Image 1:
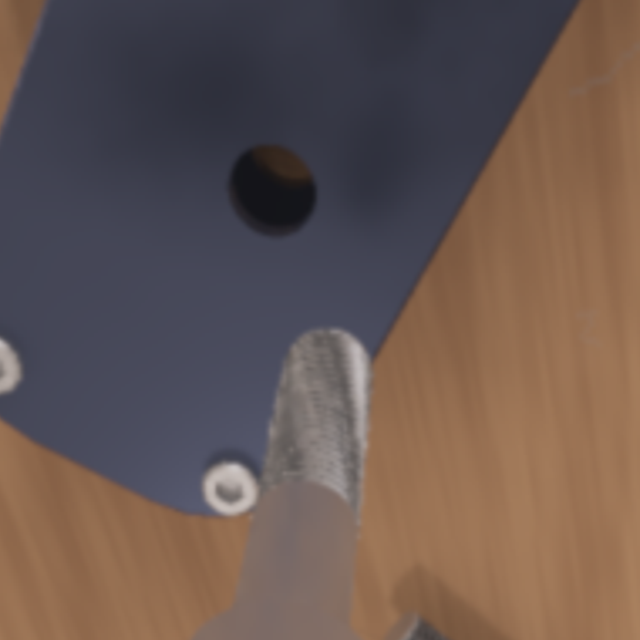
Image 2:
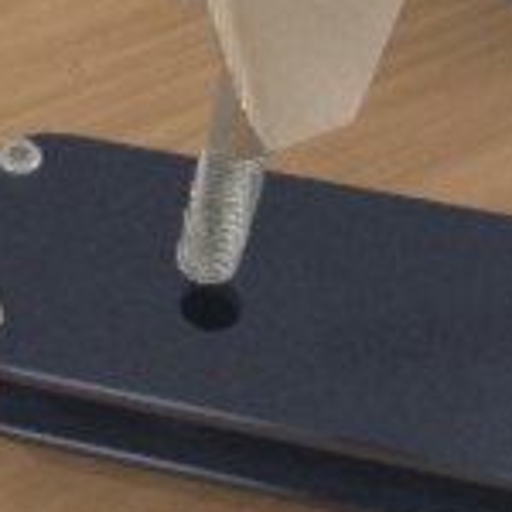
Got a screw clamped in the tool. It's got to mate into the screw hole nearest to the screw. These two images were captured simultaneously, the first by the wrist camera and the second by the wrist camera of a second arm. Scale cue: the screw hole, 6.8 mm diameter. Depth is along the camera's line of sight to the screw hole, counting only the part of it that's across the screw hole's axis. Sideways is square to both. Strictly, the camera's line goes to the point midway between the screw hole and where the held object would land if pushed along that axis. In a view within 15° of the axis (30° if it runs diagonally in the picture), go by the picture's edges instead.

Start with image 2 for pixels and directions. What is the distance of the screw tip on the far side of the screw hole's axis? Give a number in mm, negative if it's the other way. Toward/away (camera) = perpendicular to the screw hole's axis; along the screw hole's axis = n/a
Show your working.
Image 2: leading end at (207, 259), screw hole at (210, 304)
Image 1: leading end at (329, 369), screw hole at (272, 191)
Let g be the gap along the axis, d the offset away from image 2's camera, and s the offset to the right in image 2
s ≈ -1.5 mm
In image 2 it looks 4.2 mm out along the axis: 0.52 g + 0.85 d + 0.01 s = 4.2
In image 1 it looks 7.6 mm across the axis (right is positive): -0.99 d + 0.15 s = 7.6
Solving: g = 21.0 mm, d = -7.9 mm
Answer: -7.9

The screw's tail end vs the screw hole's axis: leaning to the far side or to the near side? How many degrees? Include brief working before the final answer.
Leading end at (207, 259)
20 mm back along its center line: (237, 144)
If it were straight, that would be at (238, 141)
The difference has a component of 3.8 px to the near side
At about 9.14 px/mm, that's 3.8 / 9.14 = 0.4 mm
Its tail end leans asin(0.4 / 20) = 1° that way, so its leading end points to the far side
Answer: 1° to the near side

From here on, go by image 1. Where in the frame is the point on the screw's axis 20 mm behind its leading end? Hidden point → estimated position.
(307, 512)

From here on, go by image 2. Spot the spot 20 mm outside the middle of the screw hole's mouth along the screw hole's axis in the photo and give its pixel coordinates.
(238, 203)

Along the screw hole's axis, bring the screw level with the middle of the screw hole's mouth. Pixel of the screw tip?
(180, 361)

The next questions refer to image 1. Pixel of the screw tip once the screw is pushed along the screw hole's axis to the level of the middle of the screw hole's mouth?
(349, 268)
